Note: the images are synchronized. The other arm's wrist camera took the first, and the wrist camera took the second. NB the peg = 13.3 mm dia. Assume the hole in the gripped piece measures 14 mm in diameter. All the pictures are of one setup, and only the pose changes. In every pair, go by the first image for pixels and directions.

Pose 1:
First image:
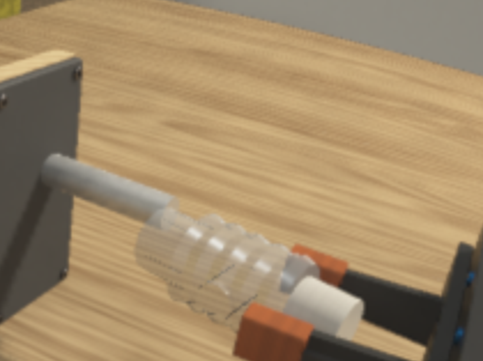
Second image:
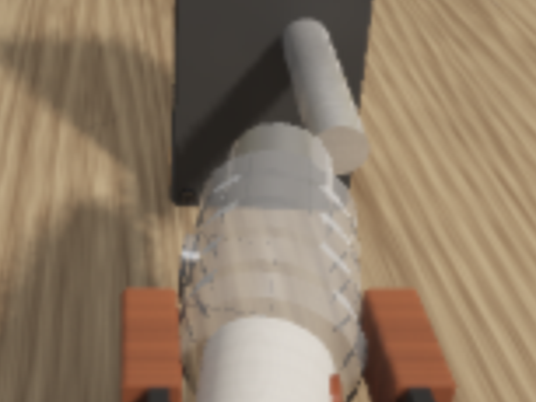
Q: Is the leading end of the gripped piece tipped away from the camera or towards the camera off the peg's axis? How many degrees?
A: away, 7.8°
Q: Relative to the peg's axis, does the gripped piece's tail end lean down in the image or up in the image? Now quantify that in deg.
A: down, 4.0°
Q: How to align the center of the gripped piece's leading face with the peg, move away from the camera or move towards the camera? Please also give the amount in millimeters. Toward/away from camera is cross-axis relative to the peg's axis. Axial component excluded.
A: away, 10.0 mm
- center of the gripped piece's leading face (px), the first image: [155, 238]
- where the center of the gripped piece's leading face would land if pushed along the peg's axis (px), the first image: [150, 235]

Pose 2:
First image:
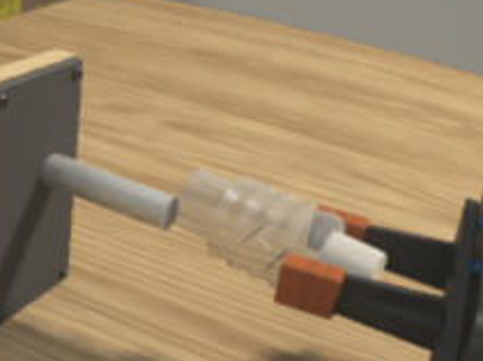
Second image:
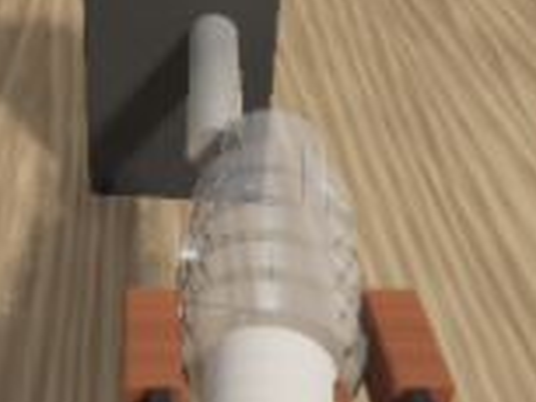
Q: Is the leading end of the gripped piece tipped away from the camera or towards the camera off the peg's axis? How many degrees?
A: away, 2.9°
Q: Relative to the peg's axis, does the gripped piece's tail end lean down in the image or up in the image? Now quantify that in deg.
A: down, 4.2°
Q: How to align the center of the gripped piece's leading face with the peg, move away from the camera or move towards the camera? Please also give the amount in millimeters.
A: towards, 9.9 mm
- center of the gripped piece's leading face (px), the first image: [189, 198]
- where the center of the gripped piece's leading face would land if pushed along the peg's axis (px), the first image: [187, 197]

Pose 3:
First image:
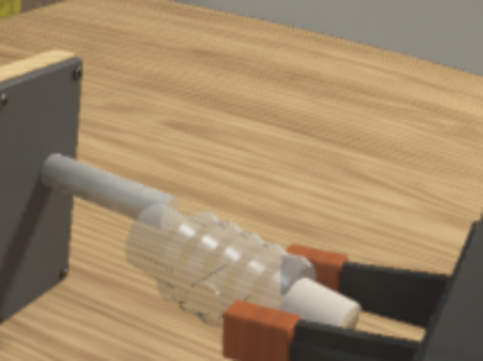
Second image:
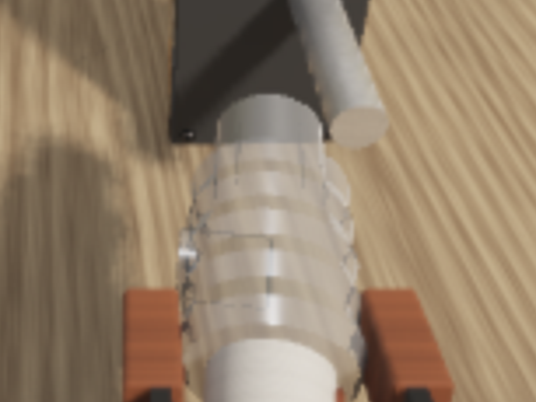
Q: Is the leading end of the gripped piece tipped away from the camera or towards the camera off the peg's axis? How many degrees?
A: away, 8.0°
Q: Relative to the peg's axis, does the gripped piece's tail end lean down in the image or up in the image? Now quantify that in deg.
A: down, 5.1°
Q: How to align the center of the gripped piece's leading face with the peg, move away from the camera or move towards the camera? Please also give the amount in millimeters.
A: away, 18.9 mm
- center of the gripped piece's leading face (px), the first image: [147, 234]
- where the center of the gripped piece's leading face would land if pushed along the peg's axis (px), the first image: [140, 232]
